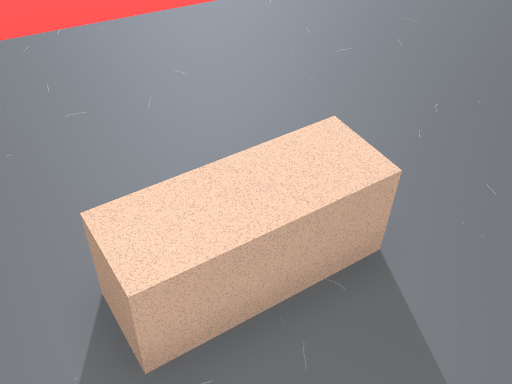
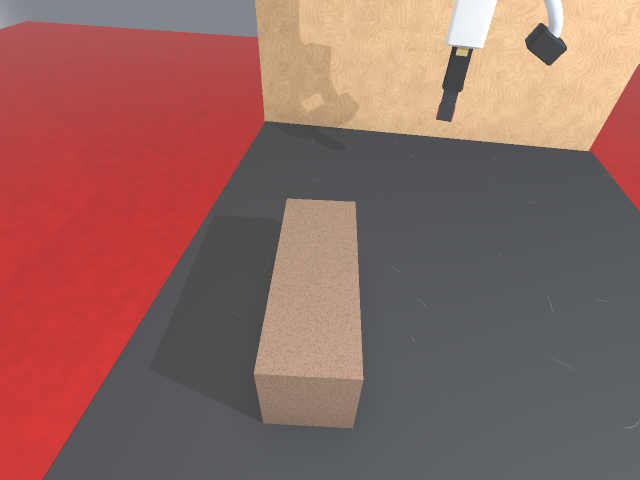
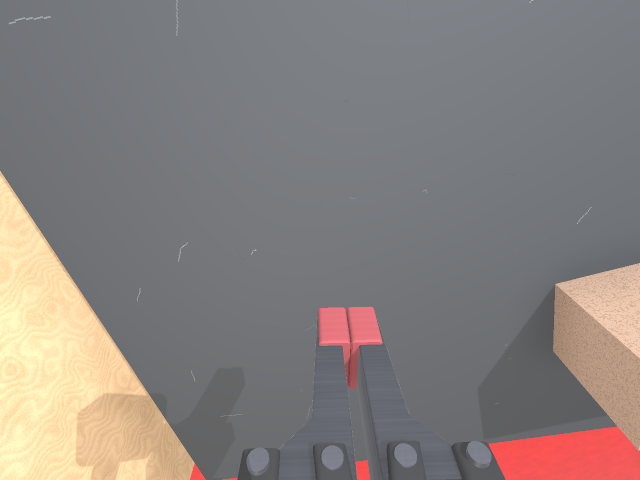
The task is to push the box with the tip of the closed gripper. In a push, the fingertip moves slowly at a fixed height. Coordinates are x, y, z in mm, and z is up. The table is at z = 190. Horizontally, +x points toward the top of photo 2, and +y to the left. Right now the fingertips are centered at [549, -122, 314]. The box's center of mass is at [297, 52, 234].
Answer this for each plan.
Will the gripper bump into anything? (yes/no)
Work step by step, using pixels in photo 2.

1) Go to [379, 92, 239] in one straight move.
Path of the gripper's tip: [444, 118] to [281, 238]
Height above the table: 124 mm to 49 mm
After 220 mm, a finger hits the box at [327, 200].
Answer: yes
